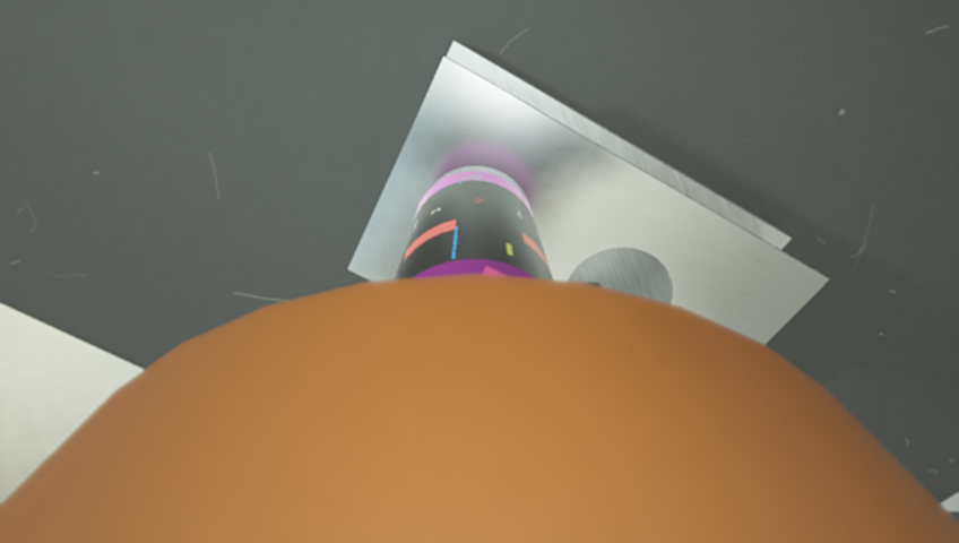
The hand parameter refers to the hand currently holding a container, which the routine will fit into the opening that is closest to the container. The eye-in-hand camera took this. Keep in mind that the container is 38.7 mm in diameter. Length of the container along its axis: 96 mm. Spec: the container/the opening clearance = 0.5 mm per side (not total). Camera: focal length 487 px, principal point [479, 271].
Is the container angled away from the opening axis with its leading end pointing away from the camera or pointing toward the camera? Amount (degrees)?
Away, 1 degree
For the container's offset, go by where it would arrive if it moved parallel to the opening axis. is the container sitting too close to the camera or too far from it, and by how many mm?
too close to the camera, 2.5 mm
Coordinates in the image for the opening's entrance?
[476, 221]
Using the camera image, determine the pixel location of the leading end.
[474, 227]
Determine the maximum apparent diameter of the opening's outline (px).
112 px
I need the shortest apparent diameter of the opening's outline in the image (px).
105 px
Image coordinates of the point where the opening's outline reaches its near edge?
[489, 167]
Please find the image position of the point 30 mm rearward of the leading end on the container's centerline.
[474, 266]
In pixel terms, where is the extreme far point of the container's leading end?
[463, 273]
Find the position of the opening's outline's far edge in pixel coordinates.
[464, 270]
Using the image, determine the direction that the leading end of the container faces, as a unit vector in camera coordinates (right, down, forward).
[-0.01, -0.44, 0.90]
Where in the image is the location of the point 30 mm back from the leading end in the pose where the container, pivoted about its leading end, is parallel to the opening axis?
[464, 266]
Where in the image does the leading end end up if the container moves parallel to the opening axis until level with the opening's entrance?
[477, 215]
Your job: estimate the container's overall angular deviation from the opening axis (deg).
5 degrees
